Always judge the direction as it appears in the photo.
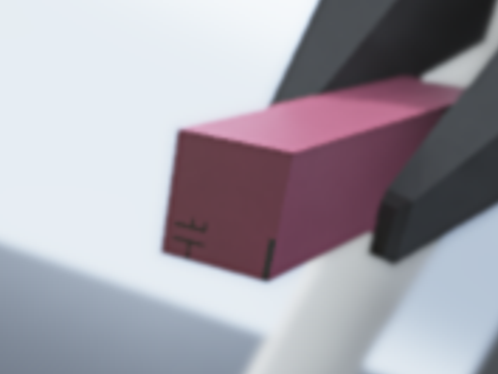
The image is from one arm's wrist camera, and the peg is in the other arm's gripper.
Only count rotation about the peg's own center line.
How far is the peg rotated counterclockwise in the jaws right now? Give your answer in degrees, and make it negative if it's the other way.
11
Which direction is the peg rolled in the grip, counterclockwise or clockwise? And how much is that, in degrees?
Counterclockwise, 11°
